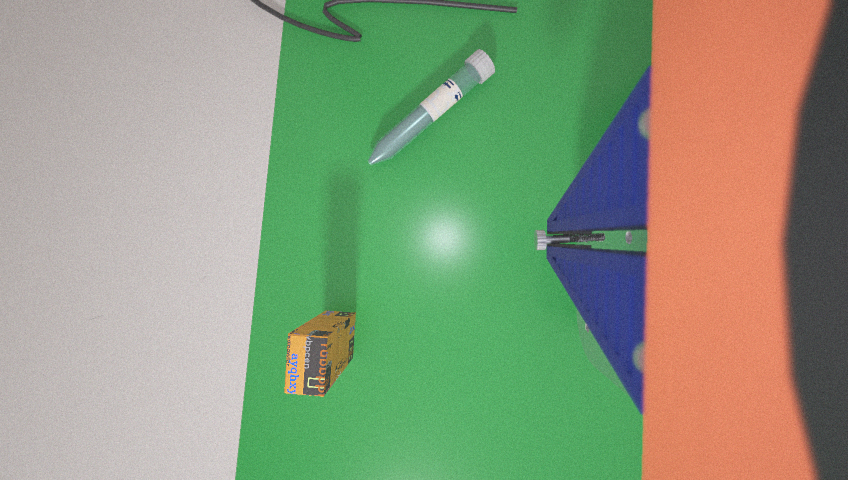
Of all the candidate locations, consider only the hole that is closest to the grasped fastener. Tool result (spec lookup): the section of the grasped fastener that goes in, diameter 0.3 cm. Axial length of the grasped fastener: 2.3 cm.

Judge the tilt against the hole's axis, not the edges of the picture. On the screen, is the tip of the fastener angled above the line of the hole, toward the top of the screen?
Yes

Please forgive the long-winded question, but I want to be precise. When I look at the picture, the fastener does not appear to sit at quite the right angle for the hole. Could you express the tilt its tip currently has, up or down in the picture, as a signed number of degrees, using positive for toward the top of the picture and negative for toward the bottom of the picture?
+2.3°

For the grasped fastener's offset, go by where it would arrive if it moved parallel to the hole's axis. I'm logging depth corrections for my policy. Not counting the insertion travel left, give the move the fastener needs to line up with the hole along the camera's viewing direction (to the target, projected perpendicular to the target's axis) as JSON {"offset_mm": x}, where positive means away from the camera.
{"offset_mm": -8.0}
